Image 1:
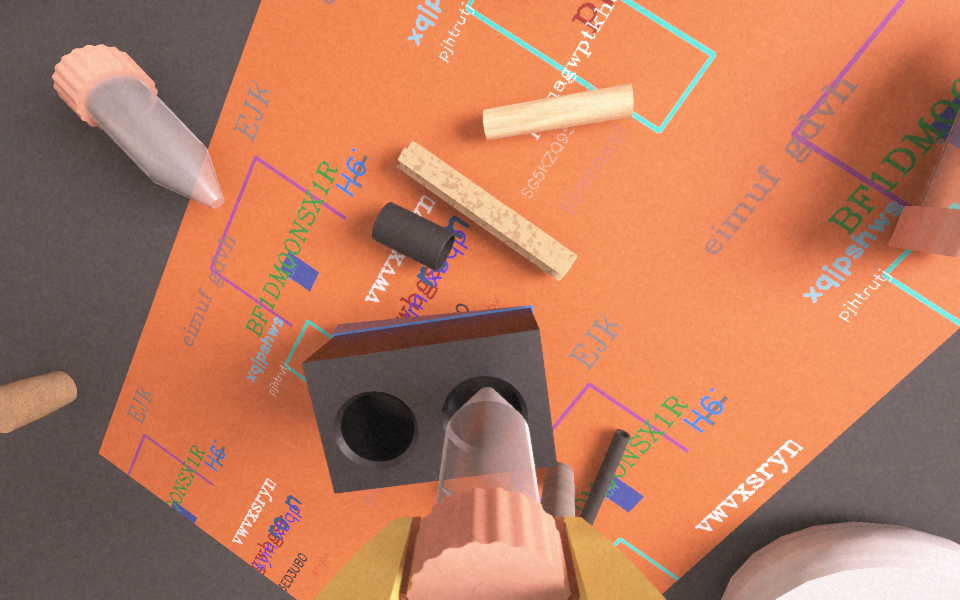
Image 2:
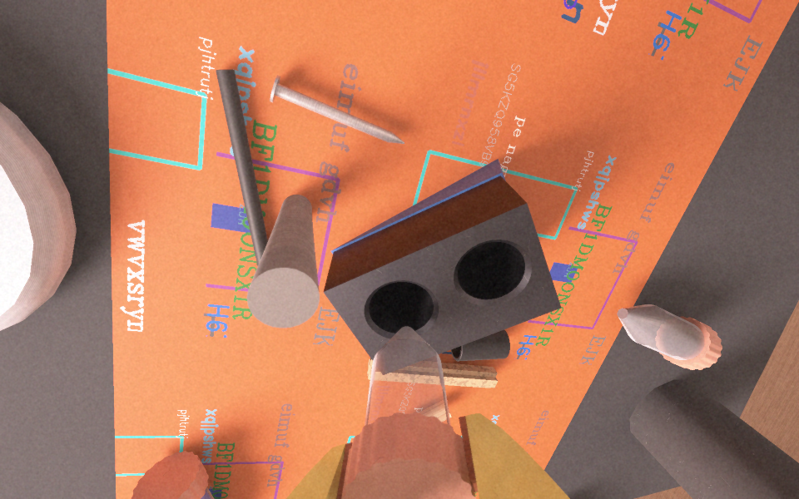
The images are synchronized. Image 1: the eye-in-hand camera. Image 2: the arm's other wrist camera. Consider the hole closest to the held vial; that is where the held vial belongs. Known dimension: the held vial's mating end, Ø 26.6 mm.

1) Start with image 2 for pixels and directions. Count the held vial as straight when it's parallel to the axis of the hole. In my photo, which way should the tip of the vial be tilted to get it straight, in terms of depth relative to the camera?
Toward the camera
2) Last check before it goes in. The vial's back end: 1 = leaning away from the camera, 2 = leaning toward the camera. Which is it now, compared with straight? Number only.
2
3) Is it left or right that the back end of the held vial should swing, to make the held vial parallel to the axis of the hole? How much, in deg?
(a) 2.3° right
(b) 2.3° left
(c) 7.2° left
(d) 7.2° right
a
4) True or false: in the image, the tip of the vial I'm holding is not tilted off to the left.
True
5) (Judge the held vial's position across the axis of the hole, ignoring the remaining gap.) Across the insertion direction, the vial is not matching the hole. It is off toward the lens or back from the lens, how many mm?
Back from the lens, 9.9 mm.
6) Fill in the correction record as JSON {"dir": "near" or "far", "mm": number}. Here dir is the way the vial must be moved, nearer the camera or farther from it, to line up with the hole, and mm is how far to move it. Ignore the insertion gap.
{"dir": "near", "mm": 9.9}
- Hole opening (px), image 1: [484, 416]
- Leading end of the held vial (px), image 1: [487, 394]
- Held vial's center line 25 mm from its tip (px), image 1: [487, 439]
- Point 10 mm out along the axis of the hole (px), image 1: [484, 429]
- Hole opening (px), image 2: [401, 311]
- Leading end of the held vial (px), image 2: [406, 332]
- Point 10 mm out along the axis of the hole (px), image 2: [402, 326]
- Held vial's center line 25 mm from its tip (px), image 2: [406, 370]
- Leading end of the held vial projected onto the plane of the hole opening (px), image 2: [406, 328]
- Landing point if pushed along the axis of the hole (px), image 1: [487, 391]
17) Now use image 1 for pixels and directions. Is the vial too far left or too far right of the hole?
right
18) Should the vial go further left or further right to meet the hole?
left
